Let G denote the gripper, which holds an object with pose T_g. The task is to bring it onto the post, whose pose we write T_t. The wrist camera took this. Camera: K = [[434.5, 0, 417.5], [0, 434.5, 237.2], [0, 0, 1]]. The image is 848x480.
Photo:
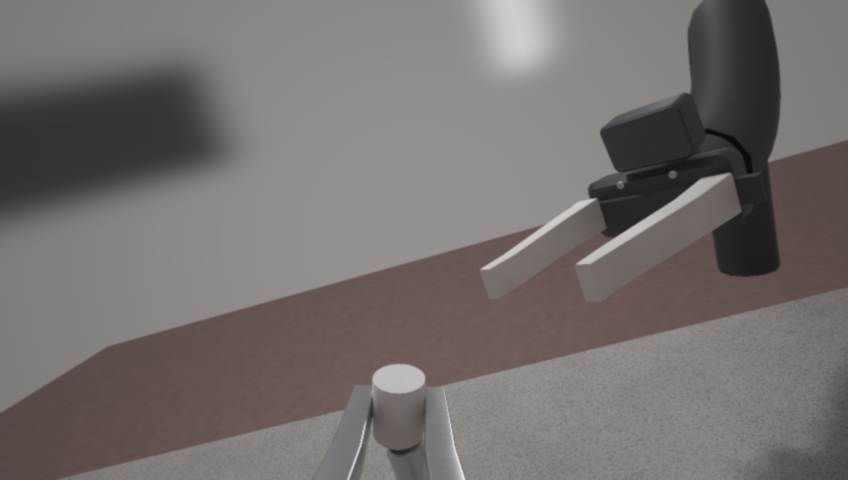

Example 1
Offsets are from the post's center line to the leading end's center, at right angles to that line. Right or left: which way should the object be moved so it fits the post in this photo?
right
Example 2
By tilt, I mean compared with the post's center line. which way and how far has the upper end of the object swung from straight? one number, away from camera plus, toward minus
-7°
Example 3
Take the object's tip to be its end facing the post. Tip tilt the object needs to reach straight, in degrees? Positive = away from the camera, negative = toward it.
-7°
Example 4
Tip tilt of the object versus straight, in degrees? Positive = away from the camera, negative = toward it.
+7°
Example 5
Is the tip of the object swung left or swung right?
It's swung left.
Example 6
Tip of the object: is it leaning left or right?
Left.
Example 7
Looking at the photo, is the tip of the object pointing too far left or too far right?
It's pointing too far left.
